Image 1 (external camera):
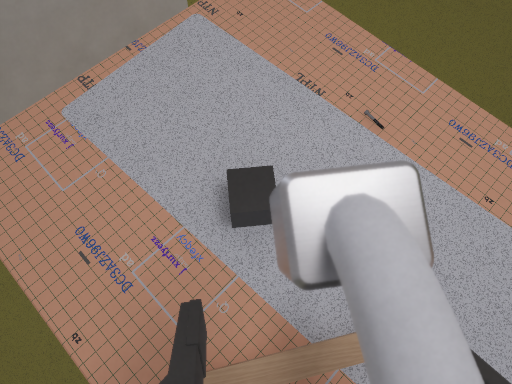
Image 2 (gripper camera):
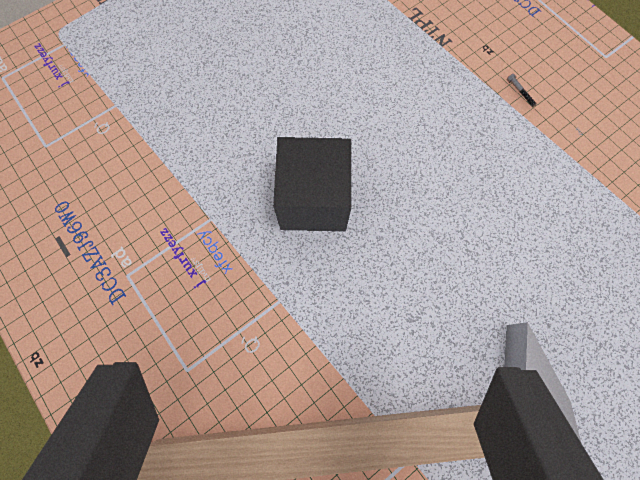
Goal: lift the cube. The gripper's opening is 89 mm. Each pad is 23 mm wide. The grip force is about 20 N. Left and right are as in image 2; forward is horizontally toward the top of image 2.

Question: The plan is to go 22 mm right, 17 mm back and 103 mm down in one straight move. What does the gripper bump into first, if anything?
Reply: Nothing
